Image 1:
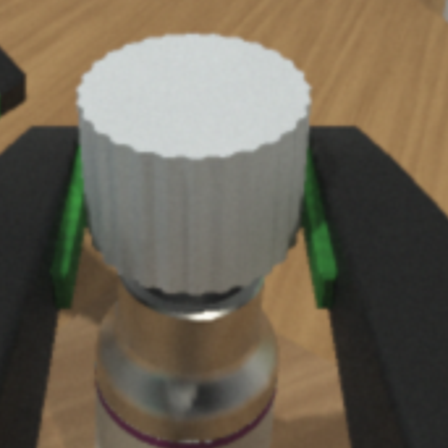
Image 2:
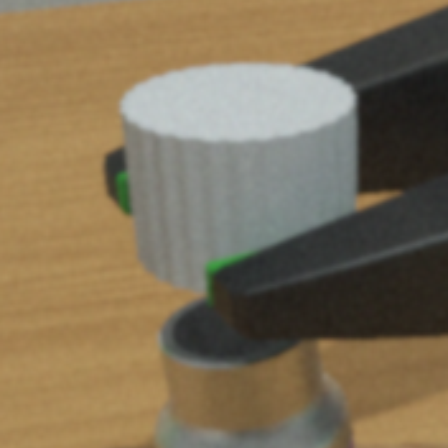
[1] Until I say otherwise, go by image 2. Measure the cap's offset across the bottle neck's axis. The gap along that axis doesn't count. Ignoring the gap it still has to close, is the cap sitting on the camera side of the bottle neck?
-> No
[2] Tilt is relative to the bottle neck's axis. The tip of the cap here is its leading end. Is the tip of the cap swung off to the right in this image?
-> No.
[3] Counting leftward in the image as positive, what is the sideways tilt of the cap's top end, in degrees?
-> -4°
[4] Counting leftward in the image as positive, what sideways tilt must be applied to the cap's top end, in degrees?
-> 4°
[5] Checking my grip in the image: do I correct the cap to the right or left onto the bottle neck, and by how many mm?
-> Left, 3 mm
